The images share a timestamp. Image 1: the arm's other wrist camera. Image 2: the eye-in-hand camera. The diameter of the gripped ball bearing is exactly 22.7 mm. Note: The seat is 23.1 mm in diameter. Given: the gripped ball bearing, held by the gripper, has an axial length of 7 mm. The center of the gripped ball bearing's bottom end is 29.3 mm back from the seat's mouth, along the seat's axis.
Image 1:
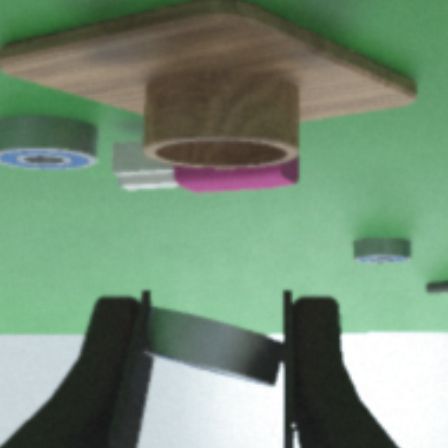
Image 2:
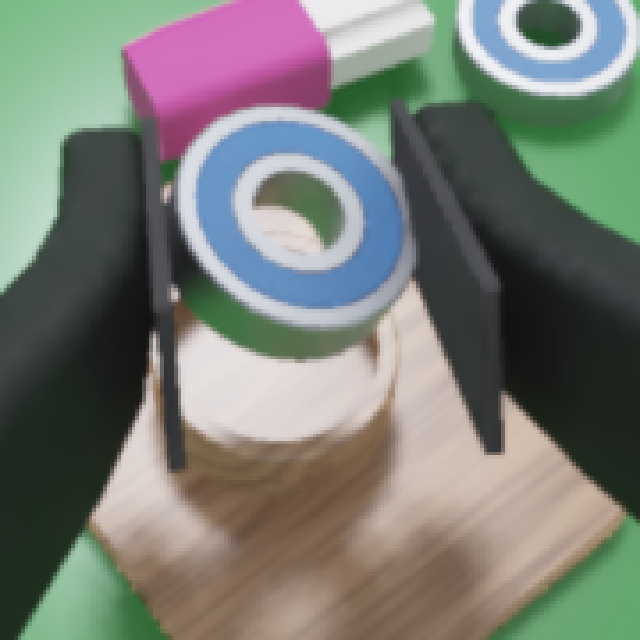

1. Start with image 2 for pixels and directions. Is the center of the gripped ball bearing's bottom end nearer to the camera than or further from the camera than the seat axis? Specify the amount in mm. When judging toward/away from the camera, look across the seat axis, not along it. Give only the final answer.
Nearer, 4.9 mm

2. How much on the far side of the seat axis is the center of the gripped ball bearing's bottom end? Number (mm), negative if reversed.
-4.9

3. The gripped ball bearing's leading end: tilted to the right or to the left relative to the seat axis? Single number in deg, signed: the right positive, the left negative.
-15

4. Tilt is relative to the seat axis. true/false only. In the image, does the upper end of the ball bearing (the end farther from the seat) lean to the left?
false
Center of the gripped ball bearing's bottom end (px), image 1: (219, 325)
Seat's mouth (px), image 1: (221, 154)
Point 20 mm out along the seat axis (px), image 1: (219, 270)
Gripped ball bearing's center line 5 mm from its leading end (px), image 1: (211, 356)
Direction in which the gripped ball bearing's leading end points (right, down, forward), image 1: [0.25, -0.92, 0.31]
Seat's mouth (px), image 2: (271, 339)
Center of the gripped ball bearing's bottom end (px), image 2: (277, 247)
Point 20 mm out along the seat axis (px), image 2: (274, 250)
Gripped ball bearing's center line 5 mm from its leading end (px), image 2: (292, 222)
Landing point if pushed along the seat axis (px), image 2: (273, 381)
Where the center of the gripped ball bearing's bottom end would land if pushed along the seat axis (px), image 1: (222, 148)
